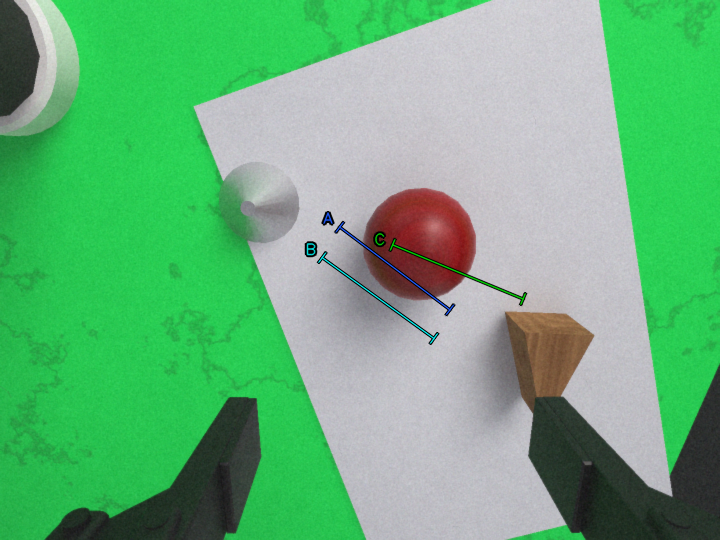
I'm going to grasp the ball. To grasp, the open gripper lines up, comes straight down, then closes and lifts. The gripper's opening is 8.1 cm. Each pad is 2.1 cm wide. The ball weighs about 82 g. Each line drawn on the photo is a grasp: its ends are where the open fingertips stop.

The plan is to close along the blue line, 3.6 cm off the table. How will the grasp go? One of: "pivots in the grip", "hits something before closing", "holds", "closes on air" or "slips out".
holds
